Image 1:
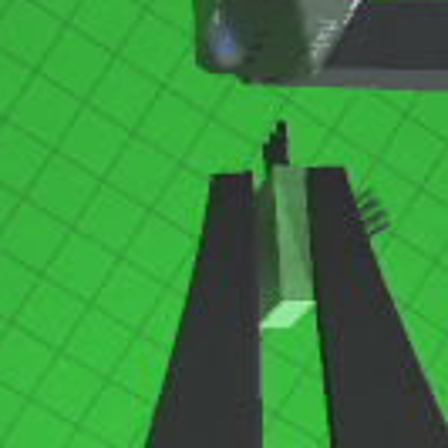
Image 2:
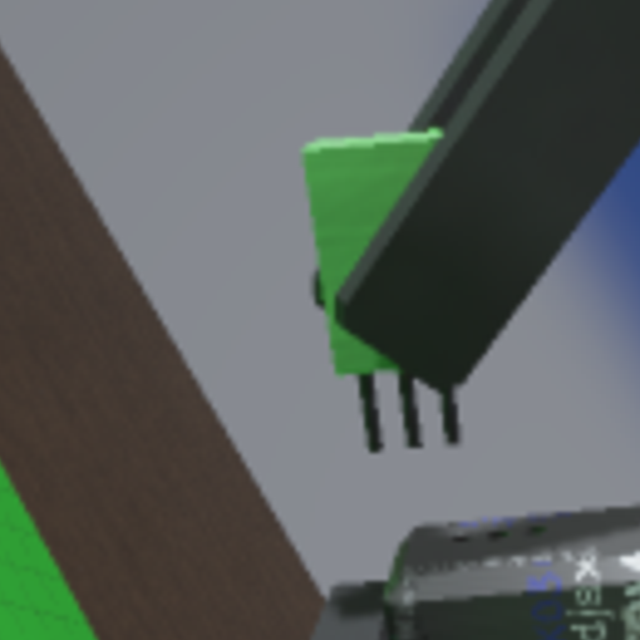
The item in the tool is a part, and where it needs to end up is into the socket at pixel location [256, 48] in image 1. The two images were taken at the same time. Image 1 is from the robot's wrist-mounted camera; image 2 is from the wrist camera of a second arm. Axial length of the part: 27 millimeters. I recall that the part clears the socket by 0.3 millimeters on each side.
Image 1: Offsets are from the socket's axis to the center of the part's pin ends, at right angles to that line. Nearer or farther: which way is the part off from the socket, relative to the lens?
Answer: Farther
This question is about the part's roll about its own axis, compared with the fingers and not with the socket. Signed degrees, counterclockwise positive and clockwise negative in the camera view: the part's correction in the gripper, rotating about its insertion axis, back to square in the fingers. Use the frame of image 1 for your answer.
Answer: 18°
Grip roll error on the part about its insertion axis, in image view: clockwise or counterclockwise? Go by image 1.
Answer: clockwise
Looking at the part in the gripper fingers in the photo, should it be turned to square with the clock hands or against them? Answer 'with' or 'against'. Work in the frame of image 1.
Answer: against
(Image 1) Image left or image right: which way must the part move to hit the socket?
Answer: Image left
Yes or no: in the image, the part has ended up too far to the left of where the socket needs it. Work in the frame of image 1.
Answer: No
